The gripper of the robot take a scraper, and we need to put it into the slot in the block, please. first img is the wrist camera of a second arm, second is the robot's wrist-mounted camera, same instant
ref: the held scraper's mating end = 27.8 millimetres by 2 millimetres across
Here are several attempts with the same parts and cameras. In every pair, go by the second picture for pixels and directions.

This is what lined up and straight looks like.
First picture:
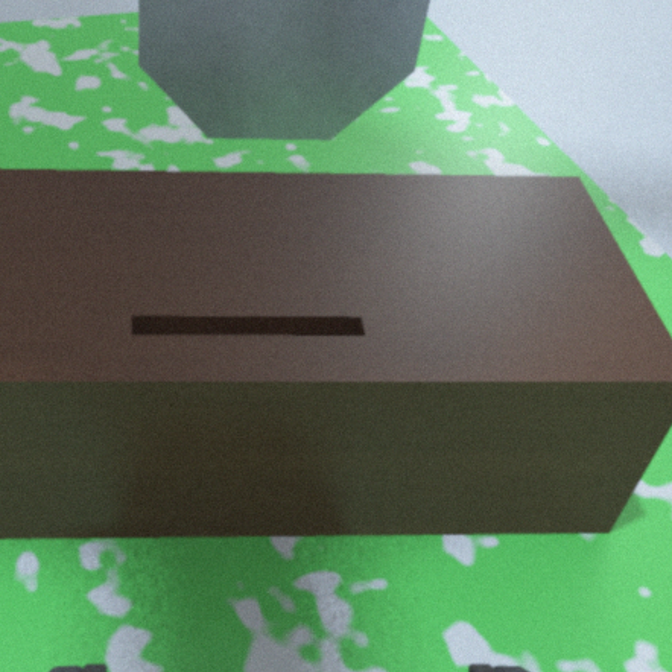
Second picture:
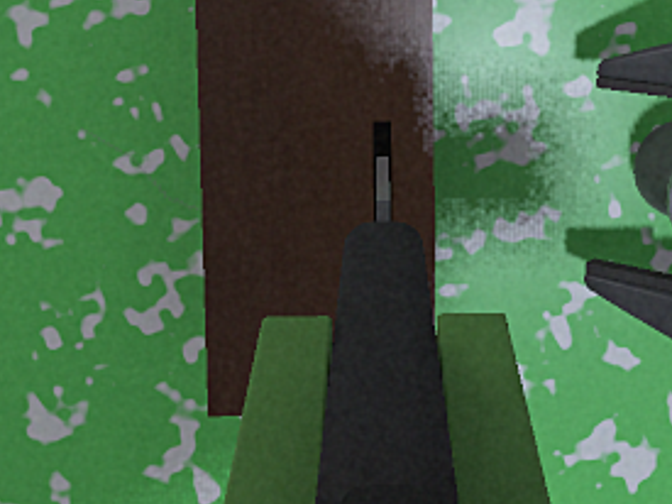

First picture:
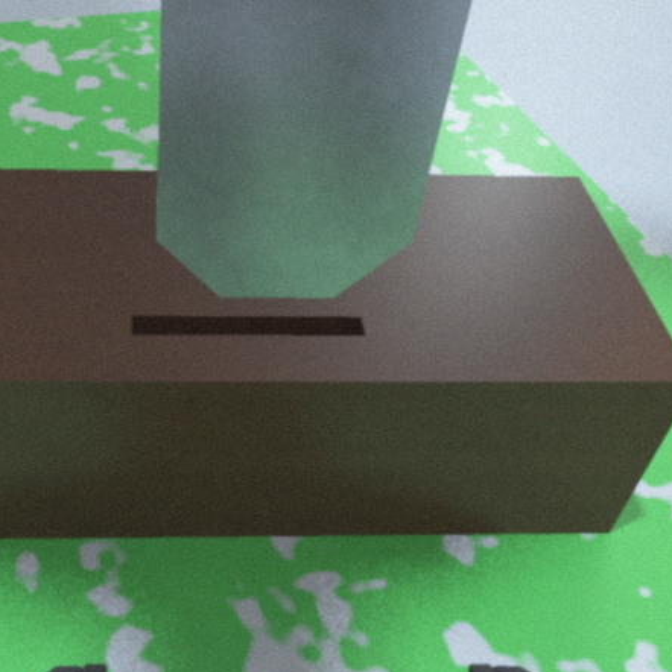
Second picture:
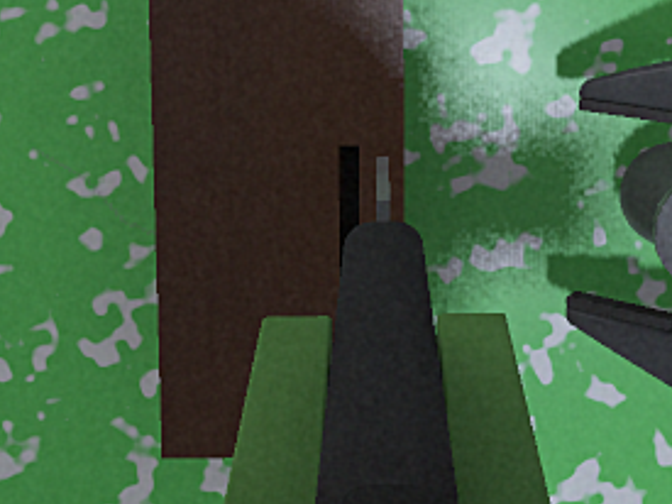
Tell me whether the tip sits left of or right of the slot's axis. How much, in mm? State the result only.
Right, 6.3 mm
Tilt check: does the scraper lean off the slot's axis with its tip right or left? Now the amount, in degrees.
0°
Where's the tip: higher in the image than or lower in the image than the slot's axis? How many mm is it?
Higher, 1.9 mm
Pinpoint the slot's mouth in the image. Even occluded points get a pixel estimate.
(349, 223)
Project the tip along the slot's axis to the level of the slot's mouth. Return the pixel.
(383, 212)

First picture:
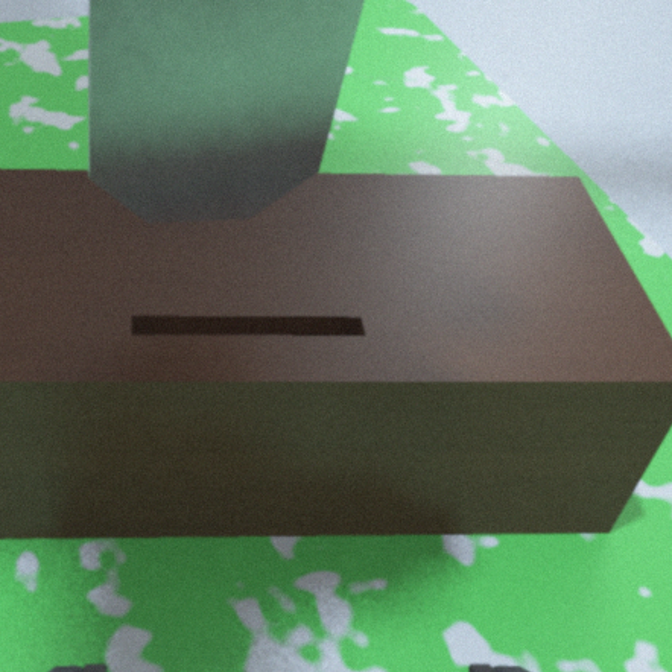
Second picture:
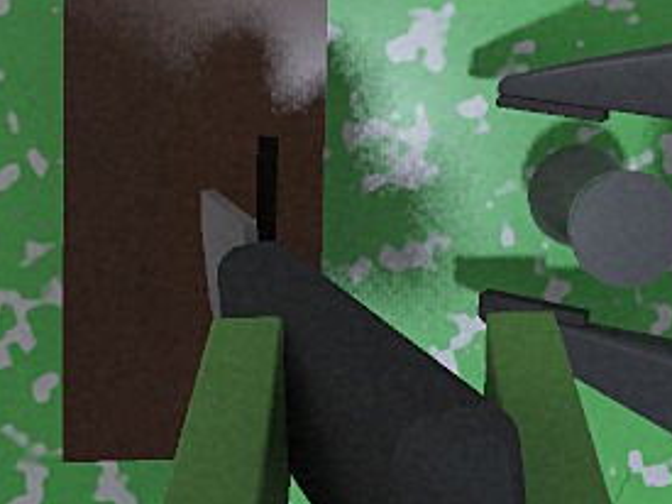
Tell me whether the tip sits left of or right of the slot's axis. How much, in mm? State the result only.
Left, 10.4 mm
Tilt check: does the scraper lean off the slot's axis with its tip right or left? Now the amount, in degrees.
Left, 11°
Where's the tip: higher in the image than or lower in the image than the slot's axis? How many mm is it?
Lower, 5.9 mm
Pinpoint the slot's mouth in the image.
(266, 216)
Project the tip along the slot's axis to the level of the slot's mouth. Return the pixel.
(209, 250)
